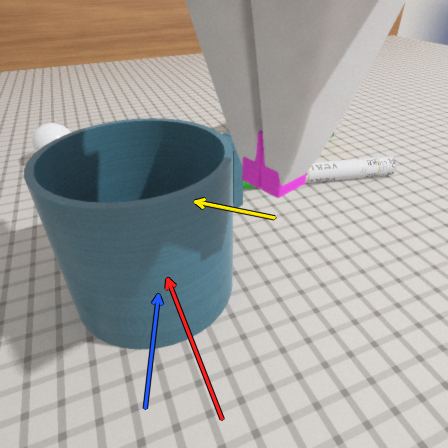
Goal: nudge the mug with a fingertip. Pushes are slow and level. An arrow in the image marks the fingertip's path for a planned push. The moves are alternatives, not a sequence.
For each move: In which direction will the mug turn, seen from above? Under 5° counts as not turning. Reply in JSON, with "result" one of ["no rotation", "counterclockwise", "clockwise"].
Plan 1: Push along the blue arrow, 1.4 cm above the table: {"result": "no rotation"}
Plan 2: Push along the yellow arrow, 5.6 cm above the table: {"result": "no rotation"}
